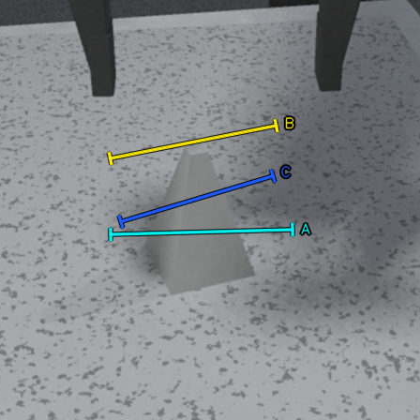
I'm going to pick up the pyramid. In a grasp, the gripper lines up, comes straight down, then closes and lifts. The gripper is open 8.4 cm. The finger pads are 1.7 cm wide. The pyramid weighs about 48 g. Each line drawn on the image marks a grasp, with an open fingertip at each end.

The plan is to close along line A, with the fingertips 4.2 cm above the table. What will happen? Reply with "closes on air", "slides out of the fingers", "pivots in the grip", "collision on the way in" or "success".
closes on air
